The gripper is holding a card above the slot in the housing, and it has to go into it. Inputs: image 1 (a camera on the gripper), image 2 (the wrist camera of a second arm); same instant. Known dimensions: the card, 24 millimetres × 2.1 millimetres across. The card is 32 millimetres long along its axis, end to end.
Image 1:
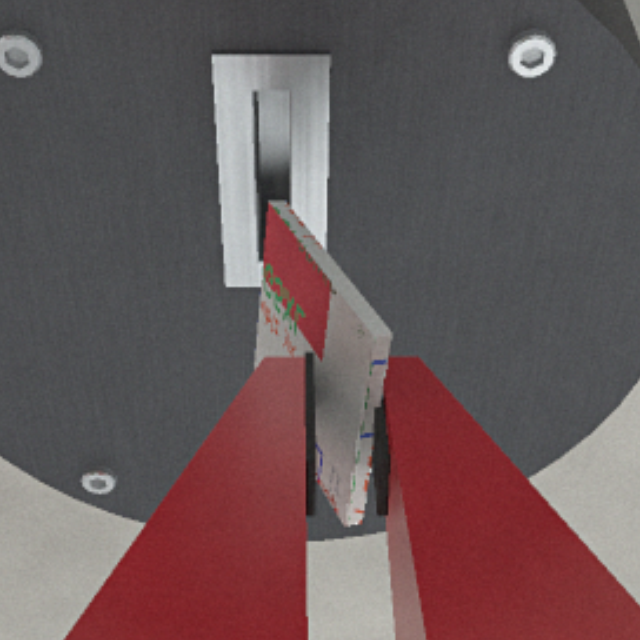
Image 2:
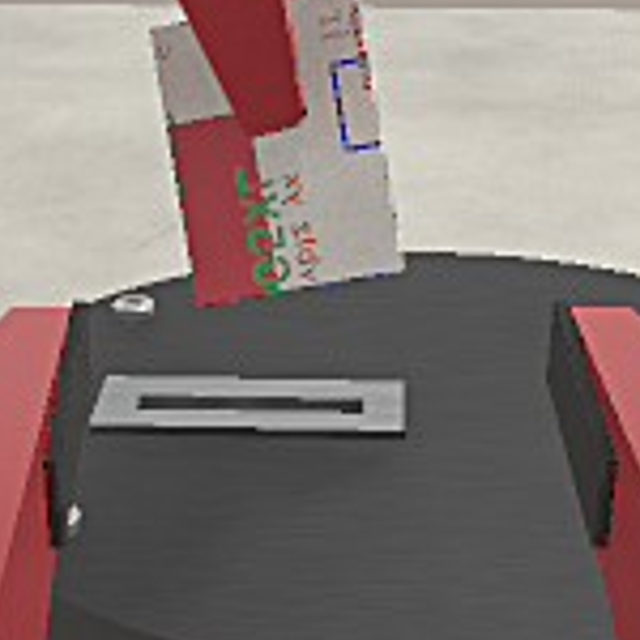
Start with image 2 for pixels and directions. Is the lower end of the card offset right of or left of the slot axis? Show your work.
Leading end at (300, 289), slot at (250, 402)
Gap along the axis ≈ 14.4 mm
Pushed straight in, it lands at (300, 405)
Its miss has a component of 50.4 px right
Scale that way ≈ 8.59 px/mm
Offset = 50.4 / 8.59 = 5.9 mm
So: right
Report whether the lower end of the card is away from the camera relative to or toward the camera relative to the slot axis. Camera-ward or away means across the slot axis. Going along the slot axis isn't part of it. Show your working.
Image 2: leading end at (300, 289), slot at (250, 402)
Image 1: leading end at (268, 290), slot at (273, 181)
Let g be the gap along the axis, d the offset away from image 2's camera, and s the offset to the right in image 2
s ≈ 5.9 mm
In image 2 it looks 12.7 mm out along the axis: 0.91 g + 0.41 d - 0.01 s = 12.7
In image 1 it looks -0.3 mm across the axis (right is positive): 0.99 d + 0.1 s = -0.3
Solving: g = 14.4 mm, d = -0.9 mm
So: toward
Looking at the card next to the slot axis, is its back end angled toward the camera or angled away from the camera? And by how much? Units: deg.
away, 21 deg
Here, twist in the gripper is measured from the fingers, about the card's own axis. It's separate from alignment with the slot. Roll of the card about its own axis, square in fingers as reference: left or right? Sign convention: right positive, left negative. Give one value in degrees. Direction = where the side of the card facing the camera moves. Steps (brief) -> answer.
Across its leading end, its midline runs from (199, 306) to (404, 271)
Square in the fingers, that would run from (197, 307) to (405, 271)
So it's rolled about 6° left
So: -6
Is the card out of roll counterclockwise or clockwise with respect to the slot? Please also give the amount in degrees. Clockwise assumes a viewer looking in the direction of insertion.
clockwise, 8 deg
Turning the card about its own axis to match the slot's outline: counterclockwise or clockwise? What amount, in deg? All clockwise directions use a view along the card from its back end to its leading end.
counterclockwise, 8 deg
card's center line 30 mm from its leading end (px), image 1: (360, 424)
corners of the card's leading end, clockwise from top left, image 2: (197, 307), (402, 271), (405, 271), (202, 306)
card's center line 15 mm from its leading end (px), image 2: (278, 157)
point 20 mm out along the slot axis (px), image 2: (247, 239)
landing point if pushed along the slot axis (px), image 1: (270, 218)
